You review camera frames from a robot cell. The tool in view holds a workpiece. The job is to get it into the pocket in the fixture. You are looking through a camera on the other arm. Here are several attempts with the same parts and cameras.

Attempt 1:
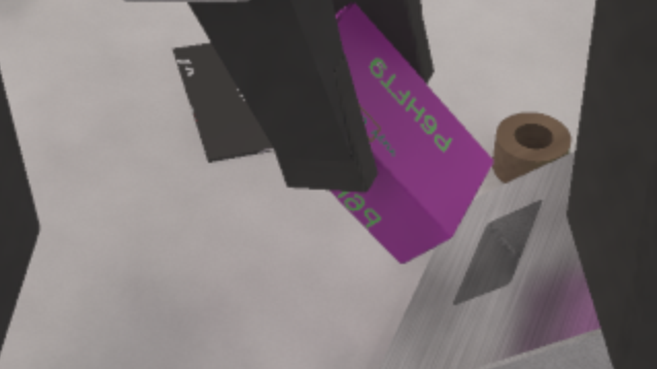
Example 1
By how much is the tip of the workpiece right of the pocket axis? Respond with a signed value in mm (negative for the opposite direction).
-2.3
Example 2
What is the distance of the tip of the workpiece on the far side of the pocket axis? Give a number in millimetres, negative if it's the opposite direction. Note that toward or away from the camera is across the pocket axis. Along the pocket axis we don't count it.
-4.7
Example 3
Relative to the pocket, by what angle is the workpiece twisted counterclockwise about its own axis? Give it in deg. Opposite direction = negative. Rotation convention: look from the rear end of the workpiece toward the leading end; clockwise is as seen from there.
0.0
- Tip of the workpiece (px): (449, 213)
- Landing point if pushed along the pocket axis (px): (496, 265)
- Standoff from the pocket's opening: 16.9 mm

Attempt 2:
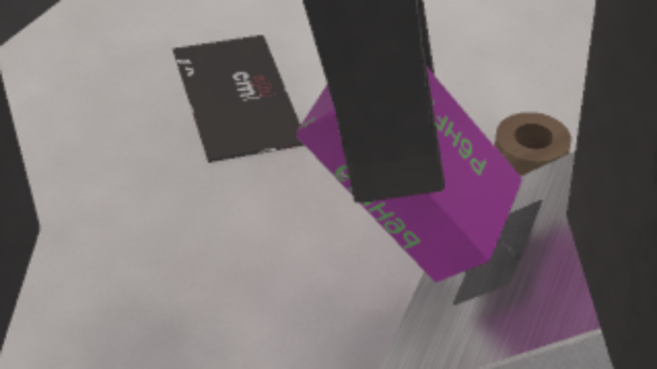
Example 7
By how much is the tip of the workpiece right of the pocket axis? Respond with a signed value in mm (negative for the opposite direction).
0.1
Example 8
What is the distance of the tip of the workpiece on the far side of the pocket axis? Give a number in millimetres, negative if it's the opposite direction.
0.1
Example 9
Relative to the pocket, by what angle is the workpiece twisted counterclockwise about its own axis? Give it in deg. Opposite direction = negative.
0.0
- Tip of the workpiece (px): (480, 231)
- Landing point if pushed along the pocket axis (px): (498, 251)
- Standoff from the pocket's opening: 6.6 mm

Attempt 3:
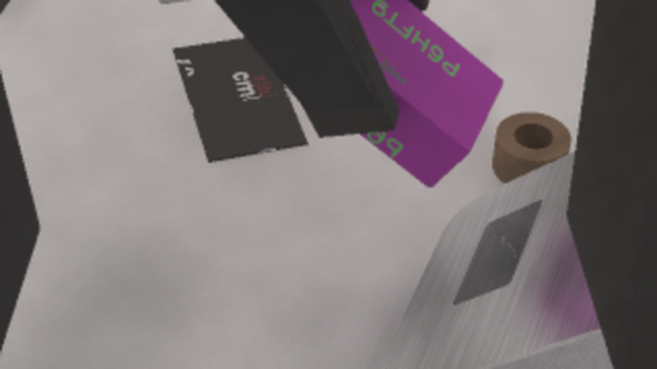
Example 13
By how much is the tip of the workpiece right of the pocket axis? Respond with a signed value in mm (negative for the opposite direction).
12.5
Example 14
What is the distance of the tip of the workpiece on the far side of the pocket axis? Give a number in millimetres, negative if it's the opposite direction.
15.9
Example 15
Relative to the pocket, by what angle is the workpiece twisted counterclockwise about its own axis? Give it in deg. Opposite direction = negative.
0.0
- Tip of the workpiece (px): (468, 135)
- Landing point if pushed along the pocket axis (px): (520, 196)
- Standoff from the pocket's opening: 20.3 mm

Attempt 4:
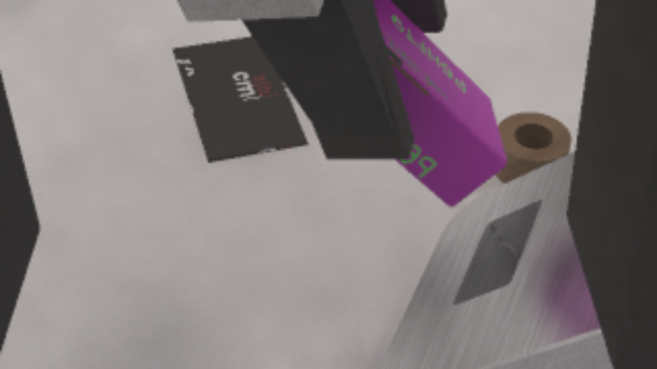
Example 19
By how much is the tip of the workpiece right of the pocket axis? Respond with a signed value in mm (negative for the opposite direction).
10.4
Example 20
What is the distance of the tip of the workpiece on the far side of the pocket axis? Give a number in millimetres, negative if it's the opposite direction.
11.1
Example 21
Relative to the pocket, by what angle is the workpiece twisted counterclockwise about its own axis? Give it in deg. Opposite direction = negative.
21.9
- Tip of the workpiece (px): (472, 153)
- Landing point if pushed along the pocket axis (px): (519, 207)
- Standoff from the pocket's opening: 18.0 mm

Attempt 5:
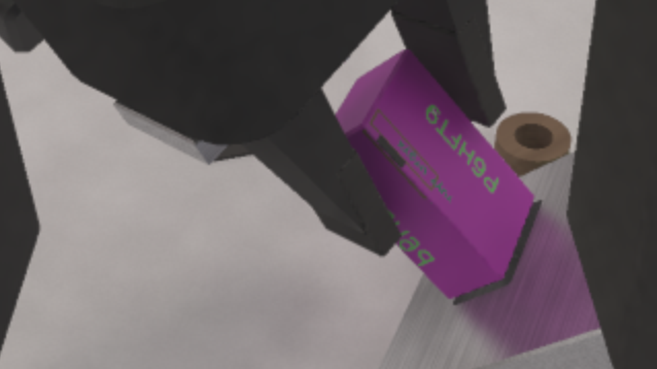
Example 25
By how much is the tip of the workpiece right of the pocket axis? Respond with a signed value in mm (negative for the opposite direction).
-0.3
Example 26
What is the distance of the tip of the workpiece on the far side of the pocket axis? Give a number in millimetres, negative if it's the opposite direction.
0.2
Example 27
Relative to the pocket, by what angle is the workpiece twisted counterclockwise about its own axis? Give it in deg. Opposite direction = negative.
0.0
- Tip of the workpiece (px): (493, 248)
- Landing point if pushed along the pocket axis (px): (496, 252)
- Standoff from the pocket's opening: 1.3 mm

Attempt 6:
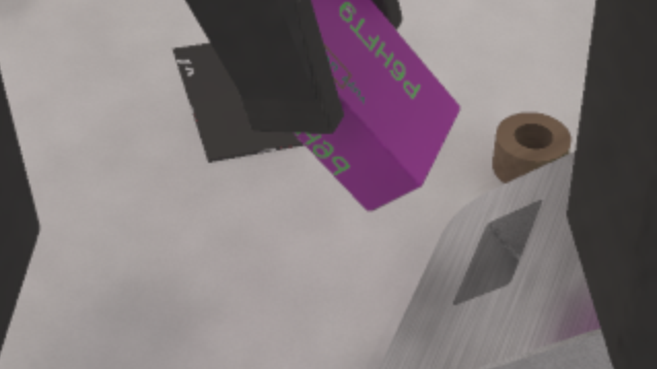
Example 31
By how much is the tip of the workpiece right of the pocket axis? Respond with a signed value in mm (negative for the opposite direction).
0.0
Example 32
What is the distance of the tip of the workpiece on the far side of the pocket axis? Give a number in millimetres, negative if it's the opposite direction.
0.0
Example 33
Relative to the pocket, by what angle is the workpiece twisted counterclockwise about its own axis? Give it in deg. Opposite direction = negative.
0.0
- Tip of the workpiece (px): (416, 160)
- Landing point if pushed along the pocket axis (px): (498, 251)
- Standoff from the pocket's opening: 29.3 mm

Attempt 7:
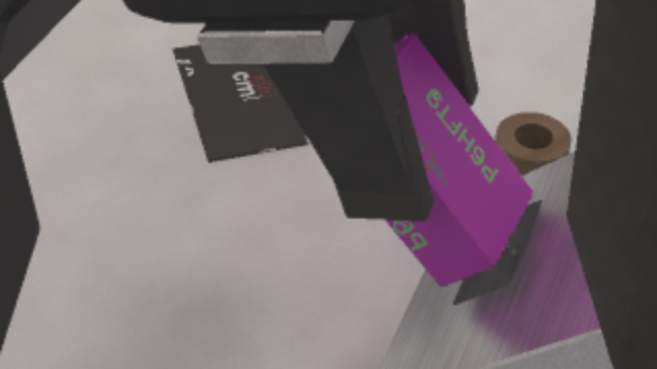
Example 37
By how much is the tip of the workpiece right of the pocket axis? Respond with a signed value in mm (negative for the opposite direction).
0.2
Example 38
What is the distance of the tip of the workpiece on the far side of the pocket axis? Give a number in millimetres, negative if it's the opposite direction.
0.2
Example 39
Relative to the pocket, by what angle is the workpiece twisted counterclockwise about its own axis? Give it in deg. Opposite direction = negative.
0.0
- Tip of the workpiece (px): (488, 240)
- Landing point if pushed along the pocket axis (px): (498, 251)
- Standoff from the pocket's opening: 3.6 mm

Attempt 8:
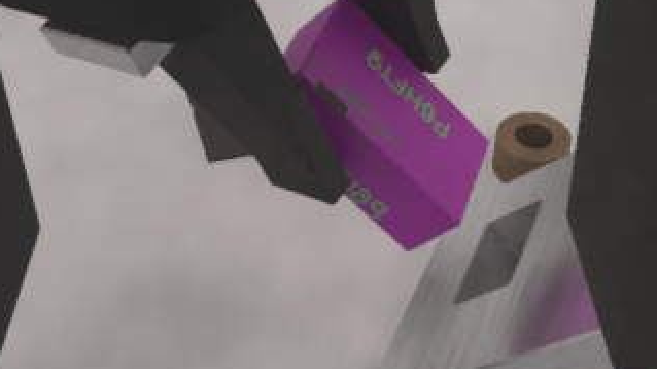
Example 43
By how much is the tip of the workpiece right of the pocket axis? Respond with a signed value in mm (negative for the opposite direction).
0.2
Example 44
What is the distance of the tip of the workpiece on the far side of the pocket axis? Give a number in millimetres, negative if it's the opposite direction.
-0.2
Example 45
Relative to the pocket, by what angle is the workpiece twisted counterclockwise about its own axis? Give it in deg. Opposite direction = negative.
1.6
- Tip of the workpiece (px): (450, 197)
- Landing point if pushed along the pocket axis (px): (498, 251)
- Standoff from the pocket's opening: 17.8 mm
